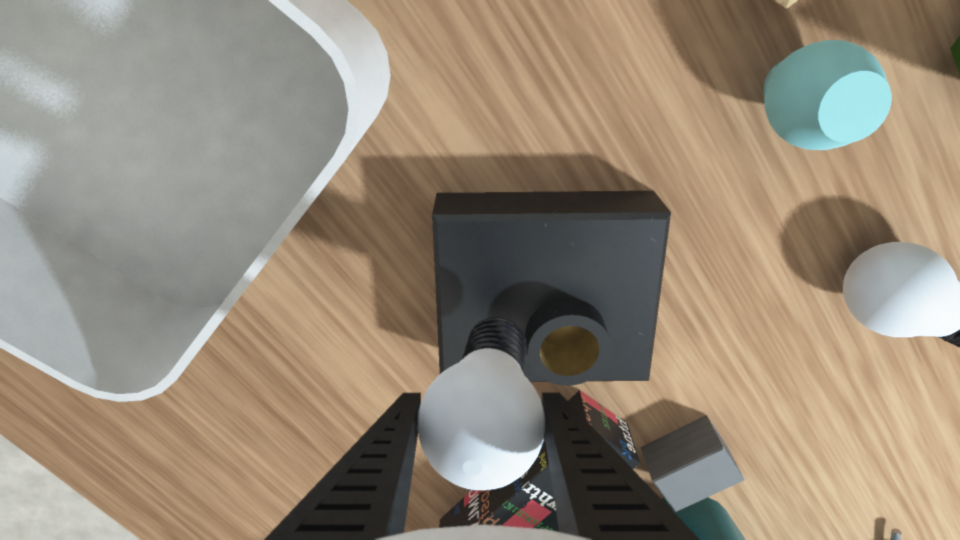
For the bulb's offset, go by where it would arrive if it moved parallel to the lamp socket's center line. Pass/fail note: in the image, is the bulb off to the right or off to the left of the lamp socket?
Off to the left
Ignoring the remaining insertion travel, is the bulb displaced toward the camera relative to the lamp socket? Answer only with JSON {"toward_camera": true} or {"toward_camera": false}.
{"toward_camera": true}
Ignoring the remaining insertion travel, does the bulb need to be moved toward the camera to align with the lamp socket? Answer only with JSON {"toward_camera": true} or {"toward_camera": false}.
{"toward_camera": false}
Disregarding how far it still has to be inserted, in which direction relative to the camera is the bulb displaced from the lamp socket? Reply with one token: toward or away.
toward
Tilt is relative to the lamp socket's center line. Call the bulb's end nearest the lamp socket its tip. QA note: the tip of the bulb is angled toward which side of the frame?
Right
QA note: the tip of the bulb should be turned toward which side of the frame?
Left
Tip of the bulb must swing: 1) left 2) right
1
